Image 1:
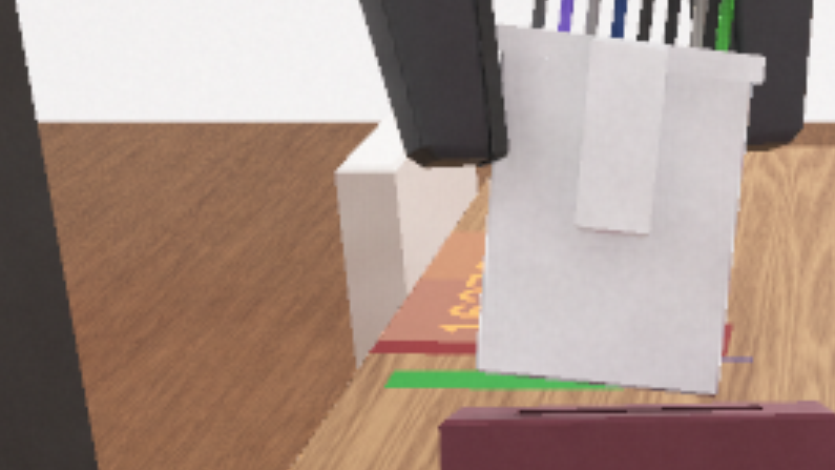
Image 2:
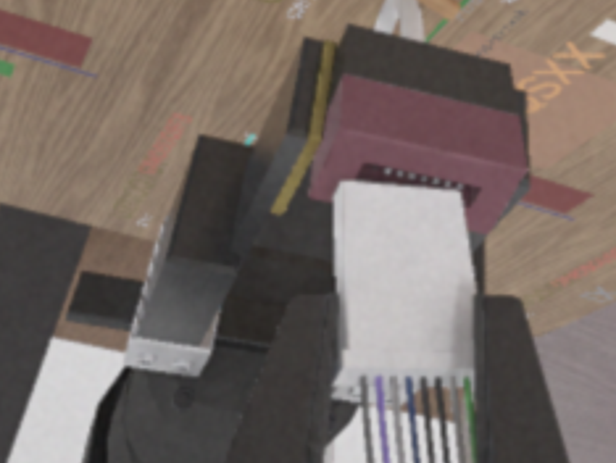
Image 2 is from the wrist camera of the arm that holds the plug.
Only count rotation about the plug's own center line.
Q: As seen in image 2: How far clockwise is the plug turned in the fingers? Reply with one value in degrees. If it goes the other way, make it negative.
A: 20
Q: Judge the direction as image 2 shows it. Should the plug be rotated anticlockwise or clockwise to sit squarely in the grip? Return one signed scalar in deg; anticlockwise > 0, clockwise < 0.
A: 20
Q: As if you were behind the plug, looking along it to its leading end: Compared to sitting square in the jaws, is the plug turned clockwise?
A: Yes
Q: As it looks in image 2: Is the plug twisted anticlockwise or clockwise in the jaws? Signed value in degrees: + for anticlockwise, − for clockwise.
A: -20
